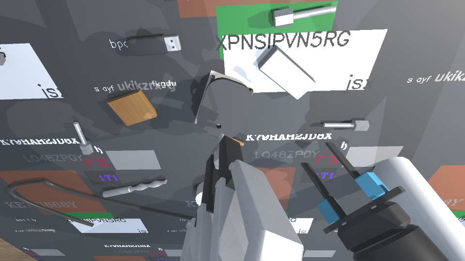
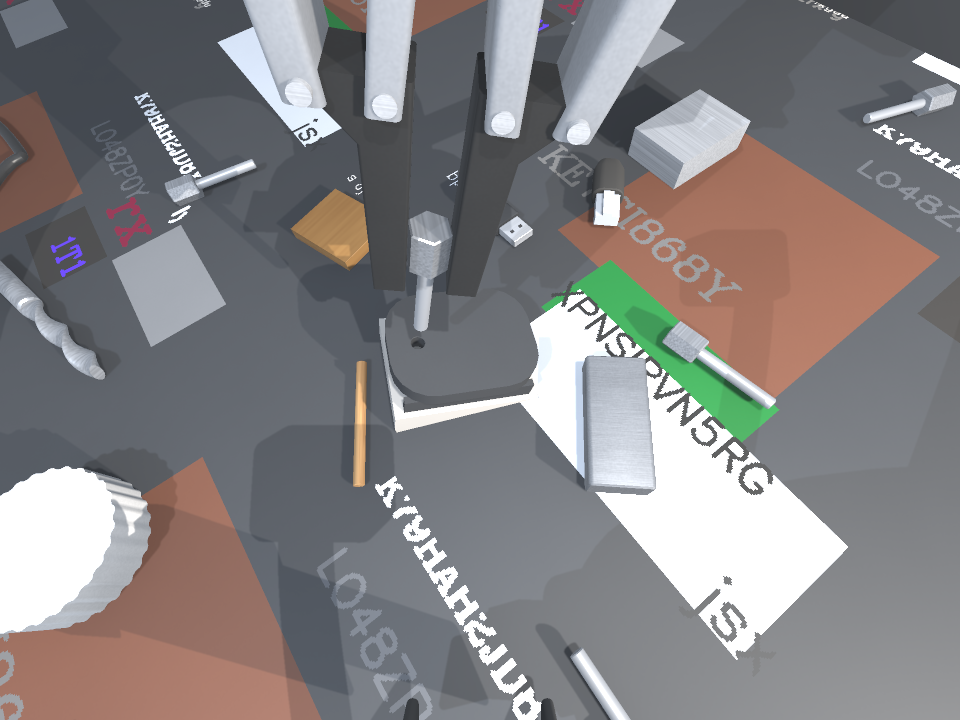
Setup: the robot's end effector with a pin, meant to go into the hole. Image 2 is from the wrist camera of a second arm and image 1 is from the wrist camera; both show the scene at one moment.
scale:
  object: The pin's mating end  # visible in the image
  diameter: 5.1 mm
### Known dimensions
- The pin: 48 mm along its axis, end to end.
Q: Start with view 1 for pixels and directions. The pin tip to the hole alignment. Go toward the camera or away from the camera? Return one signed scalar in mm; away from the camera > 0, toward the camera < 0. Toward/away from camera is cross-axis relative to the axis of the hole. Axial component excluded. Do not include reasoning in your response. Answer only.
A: -1.5
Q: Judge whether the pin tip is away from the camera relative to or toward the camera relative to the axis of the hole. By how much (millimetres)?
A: away, 1.5 mm
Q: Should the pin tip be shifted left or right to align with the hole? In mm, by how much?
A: left, 2.9 mm
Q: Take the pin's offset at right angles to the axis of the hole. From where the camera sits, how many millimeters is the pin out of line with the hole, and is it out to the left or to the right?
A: 2.9 mm, to the right
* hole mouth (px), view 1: (218, 126)
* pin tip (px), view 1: (221, 135)
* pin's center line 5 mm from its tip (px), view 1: (221, 137)
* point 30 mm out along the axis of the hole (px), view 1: (218, 140)
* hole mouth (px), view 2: (417, 342)
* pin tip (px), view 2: (420, 325)
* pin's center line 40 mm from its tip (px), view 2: (428, 247)
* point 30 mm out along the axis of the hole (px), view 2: (422, 296)
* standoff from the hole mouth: 17.1 mm
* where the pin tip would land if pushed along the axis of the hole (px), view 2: (418, 350)
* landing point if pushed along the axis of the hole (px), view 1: (221, 127)
